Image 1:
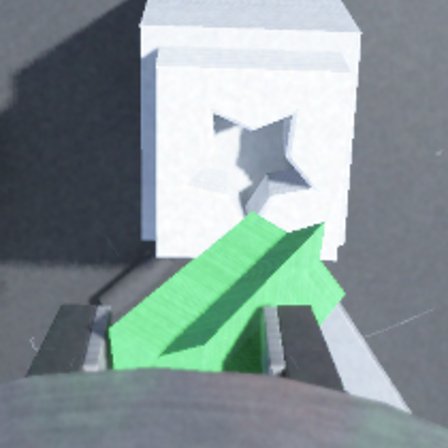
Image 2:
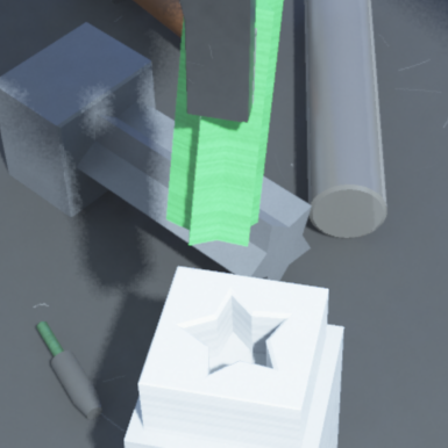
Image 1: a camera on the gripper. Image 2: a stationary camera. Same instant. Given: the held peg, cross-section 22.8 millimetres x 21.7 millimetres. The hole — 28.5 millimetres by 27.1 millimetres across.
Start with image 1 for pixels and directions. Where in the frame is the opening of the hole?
(250, 168)
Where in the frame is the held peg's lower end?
(286, 266)
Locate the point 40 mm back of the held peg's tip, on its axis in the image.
(207, 348)
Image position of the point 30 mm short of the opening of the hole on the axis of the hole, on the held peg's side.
(255, 215)
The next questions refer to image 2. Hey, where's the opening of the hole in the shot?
(236, 334)
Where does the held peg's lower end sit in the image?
(214, 227)
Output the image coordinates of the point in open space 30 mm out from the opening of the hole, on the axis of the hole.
(233, 261)
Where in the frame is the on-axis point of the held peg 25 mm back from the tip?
(223, 133)
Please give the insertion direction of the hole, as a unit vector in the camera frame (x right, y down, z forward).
[-0.01, 0.71, 0.70]
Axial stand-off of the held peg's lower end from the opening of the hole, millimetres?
47.7 mm
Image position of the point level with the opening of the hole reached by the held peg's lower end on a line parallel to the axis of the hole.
(219, 347)
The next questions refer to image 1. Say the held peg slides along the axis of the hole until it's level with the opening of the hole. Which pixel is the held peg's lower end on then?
(273, 183)
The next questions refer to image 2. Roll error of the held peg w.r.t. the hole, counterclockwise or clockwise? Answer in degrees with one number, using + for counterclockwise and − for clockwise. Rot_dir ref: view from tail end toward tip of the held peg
1
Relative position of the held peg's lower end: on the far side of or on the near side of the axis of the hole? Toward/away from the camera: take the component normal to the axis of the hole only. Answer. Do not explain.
near side
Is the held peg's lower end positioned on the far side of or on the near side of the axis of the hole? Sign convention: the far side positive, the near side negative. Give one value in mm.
-4.3
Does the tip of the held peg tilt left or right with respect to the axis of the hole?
left
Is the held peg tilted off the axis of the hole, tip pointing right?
no
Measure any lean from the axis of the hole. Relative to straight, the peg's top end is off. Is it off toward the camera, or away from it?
away
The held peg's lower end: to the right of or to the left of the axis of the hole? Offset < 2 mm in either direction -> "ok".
left
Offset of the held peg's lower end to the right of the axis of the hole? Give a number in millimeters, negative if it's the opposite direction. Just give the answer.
-4.6
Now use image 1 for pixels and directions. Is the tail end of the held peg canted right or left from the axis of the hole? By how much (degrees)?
left, 21°
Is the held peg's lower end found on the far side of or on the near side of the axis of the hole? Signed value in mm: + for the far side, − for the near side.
4.2
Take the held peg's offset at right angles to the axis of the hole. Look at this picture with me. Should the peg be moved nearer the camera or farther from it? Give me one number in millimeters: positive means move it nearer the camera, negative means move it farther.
+4.2 mm
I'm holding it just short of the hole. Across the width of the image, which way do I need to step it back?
To the left.
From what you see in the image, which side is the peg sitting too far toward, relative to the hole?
The right
